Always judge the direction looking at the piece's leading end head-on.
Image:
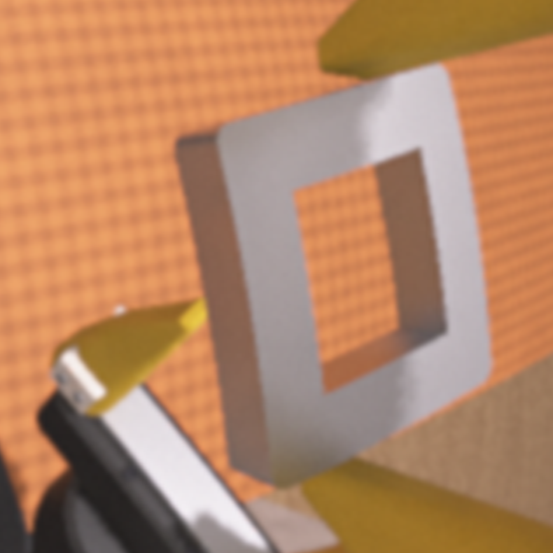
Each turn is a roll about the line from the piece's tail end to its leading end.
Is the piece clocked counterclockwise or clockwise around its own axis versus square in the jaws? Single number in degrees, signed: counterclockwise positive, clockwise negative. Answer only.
-16.5
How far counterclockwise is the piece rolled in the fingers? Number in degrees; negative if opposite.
-16.5
